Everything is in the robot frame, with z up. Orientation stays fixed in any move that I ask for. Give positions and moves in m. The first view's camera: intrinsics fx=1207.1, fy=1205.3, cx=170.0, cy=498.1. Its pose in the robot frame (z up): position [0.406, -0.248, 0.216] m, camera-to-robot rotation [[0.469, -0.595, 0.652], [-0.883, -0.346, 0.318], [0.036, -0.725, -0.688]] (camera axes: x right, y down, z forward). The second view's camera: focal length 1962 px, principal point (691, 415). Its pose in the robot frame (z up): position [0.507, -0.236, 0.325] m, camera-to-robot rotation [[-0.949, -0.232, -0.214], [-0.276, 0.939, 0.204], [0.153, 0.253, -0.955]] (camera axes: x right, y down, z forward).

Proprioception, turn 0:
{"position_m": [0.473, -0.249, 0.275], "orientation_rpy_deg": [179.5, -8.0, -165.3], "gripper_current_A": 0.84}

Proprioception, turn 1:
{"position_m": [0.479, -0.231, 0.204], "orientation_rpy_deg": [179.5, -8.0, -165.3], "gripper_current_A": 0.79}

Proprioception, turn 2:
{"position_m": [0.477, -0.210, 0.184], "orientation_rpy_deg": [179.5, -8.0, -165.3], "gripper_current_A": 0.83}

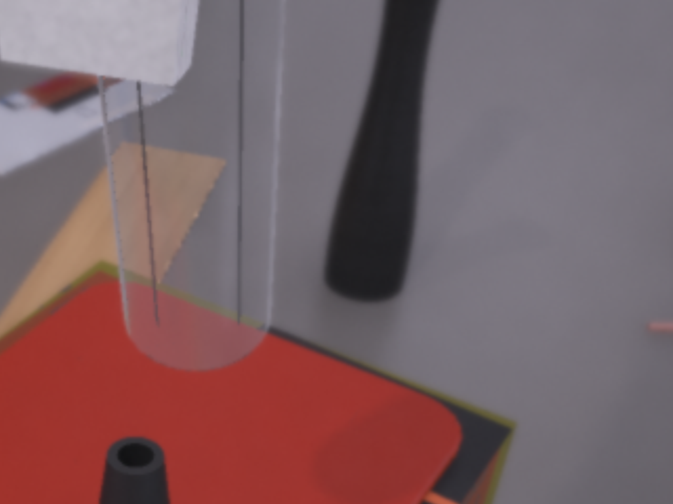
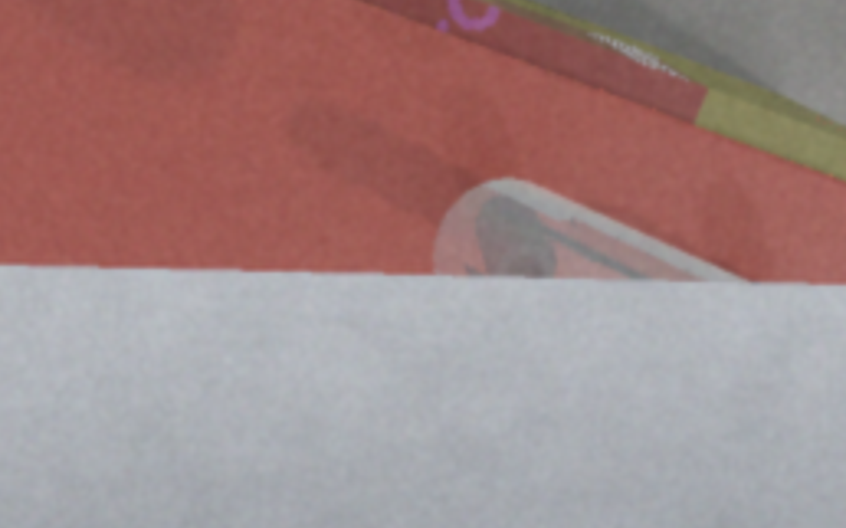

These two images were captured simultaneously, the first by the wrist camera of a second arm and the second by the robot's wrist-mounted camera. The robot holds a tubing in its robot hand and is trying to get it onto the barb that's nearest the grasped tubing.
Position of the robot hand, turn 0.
[0.473, -0.249, 0.275]

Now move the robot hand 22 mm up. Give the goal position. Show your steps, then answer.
Now at [0.477, -0.210, 0.184]
Move by [0.000, 0.000, 0.022]
x: 0.477 + 0.000 = 0.477
y: -0.210 + 0.000 = -0.210
z: 0.184 + 0.022 = 0.206
=> [0.477, -0.210, 0.206]
